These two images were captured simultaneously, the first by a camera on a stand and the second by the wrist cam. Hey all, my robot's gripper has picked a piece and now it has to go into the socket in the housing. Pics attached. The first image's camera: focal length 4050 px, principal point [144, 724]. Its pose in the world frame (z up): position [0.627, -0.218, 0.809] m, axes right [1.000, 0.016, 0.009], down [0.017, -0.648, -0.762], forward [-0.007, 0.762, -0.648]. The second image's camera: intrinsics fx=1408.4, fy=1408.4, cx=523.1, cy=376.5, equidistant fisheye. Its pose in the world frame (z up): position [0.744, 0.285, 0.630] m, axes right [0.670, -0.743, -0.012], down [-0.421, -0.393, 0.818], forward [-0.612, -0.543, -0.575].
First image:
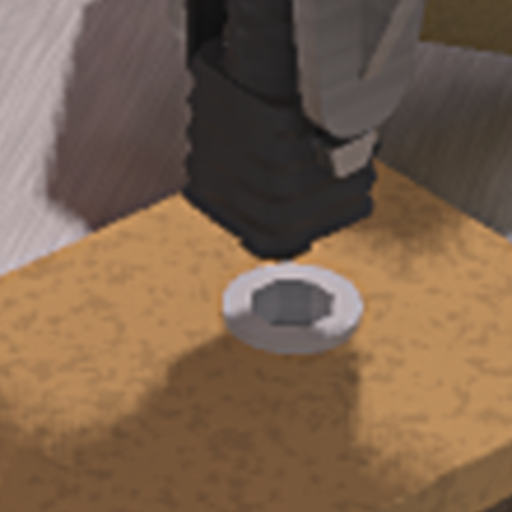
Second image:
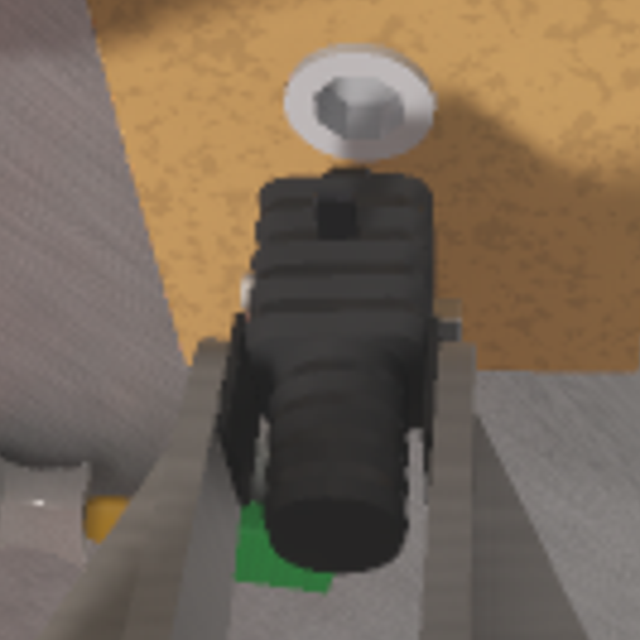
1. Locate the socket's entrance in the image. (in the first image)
[292, 302]

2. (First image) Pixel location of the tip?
[275, 241]

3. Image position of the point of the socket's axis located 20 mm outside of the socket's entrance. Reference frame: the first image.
[297, 173]

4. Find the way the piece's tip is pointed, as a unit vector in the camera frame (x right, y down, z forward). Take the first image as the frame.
[-0.04, 0.74, 0.67]

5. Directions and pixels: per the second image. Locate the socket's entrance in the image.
[359, 108]

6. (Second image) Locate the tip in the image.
[351, 192]

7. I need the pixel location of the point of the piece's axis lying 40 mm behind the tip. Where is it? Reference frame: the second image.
[336, 486]

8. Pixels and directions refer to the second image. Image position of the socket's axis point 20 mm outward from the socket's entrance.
[343, 233]

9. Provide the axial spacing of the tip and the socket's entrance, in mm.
10.9 mm

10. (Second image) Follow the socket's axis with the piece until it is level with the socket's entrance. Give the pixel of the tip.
[359, 127]

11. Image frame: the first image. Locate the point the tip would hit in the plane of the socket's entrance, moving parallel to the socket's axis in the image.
[272, 311]

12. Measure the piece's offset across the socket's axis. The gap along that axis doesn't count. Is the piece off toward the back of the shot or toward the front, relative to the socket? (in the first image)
Toward the front

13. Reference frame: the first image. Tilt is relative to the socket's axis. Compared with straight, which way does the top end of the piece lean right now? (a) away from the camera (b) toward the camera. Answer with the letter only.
b

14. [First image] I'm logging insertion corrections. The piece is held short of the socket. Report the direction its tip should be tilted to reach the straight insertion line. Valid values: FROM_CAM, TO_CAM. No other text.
TO_CAM

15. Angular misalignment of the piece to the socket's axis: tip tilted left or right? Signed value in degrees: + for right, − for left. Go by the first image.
-2

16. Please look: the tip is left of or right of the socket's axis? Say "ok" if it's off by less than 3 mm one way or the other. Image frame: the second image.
ok
